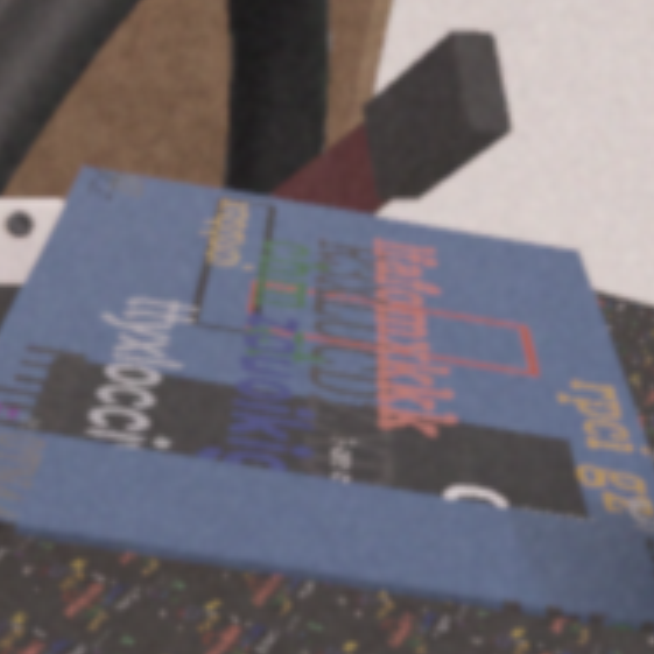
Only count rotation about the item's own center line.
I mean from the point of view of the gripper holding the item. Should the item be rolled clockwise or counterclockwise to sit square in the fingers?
counterclockwise

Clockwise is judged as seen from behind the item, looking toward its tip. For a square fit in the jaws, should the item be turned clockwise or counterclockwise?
counterclockwise

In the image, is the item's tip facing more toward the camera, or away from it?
away
